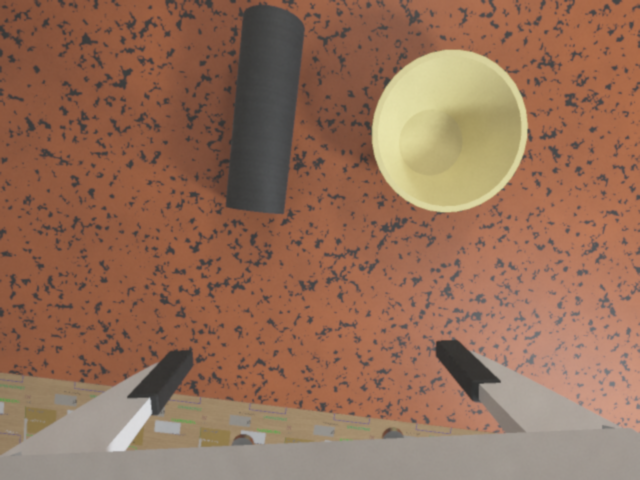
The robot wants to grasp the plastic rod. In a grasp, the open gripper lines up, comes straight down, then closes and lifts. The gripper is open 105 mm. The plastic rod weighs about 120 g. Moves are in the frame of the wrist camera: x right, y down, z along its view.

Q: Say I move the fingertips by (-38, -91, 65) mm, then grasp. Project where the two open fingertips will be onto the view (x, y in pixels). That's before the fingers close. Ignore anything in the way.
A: (174, 176) and (339, 172)

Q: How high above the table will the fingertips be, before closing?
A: 21 mm

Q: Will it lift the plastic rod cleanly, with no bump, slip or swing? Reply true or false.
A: true

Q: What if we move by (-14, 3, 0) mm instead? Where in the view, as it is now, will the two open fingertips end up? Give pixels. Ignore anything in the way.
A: (161, 364) and (403, 354)

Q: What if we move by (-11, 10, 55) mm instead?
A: (211, 341) and (384, 335)

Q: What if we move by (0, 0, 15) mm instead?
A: (206, 346) and (424, 337)

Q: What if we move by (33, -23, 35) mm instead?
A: (280, 291) and (472, 284)
